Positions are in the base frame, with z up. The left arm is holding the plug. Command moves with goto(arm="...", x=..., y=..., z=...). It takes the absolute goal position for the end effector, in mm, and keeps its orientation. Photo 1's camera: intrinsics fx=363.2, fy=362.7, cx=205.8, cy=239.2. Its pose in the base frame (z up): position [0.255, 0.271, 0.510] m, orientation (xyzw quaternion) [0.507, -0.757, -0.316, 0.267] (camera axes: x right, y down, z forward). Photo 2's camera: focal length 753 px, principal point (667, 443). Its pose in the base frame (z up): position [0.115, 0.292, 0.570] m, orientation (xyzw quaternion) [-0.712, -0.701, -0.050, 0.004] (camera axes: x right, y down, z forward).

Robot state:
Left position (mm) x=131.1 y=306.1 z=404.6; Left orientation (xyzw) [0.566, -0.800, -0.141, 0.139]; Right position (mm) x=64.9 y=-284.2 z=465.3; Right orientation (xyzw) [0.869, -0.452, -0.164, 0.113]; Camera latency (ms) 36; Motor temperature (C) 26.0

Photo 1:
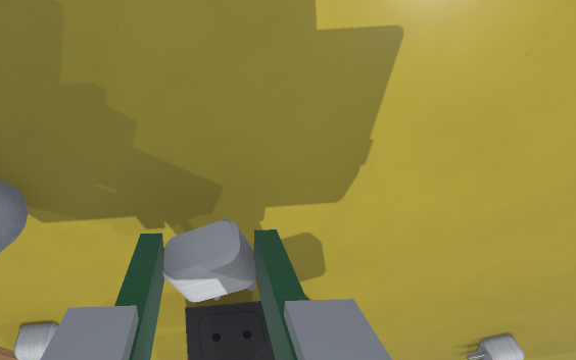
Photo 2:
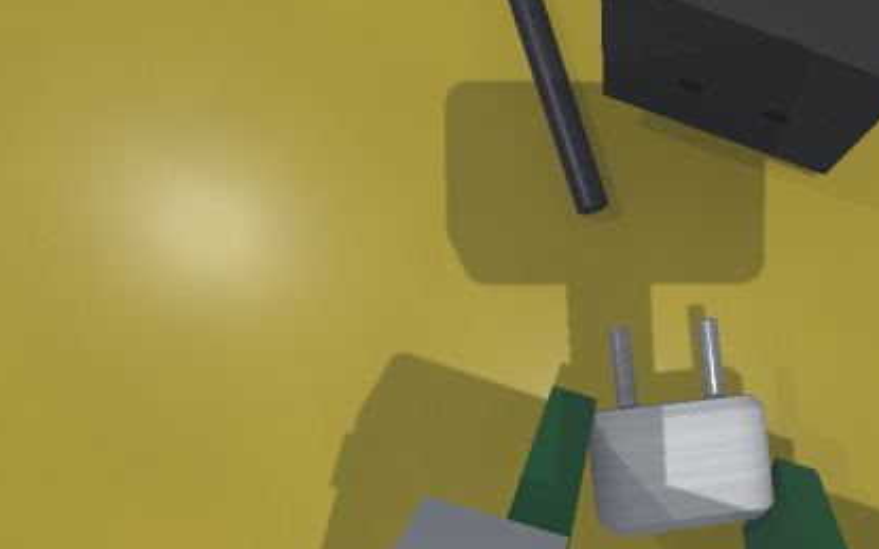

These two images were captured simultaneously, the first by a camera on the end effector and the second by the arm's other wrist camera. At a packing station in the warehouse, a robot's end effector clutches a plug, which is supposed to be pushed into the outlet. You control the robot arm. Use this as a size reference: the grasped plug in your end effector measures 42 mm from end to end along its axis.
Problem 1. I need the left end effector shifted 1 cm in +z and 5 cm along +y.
goto(arm="left", x=131.1, y=356.1, z=414.6)

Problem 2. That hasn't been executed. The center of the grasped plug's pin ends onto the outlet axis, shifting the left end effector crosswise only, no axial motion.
goto(arm="left", x=131.1, y=306.1, z=404.6)
